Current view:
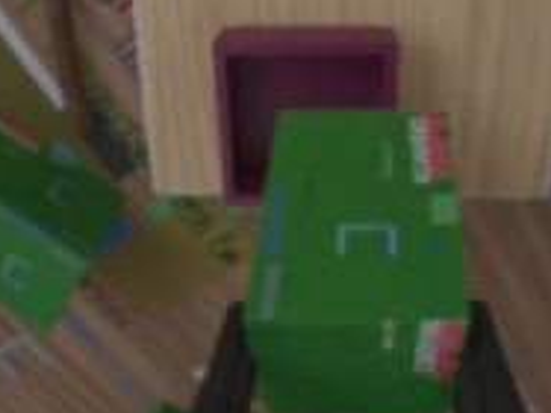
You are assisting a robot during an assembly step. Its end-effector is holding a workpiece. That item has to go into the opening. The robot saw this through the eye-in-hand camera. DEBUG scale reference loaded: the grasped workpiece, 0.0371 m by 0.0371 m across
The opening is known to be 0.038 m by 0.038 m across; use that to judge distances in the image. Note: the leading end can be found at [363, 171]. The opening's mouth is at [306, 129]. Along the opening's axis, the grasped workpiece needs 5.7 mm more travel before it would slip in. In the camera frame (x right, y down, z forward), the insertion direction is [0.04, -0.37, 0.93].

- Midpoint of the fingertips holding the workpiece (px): [357, 314]
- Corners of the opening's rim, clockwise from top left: [224, 54], [386, 55], [381, 198], [234, 196]
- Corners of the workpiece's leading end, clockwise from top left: [280, 109], [445, 110], [434, 223], [292, 222]
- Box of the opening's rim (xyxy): [224, 54, 386, 198]
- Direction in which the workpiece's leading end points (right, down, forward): [0.07, -0.61, 0.79]
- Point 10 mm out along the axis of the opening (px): [303, 146]
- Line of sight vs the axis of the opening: 24 deg
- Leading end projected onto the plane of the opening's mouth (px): [362, 161]
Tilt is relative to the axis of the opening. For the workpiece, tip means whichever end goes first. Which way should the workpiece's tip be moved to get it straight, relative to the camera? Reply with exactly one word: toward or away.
away
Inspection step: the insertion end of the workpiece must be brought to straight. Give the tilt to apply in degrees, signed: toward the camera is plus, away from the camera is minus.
-16°
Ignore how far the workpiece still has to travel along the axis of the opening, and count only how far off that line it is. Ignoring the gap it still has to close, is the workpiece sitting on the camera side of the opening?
No
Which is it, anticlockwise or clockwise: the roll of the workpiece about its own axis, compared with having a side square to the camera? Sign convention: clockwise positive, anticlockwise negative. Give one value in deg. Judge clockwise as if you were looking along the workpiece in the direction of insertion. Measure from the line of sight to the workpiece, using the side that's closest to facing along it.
-1
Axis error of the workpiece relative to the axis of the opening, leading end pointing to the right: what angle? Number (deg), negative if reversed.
1
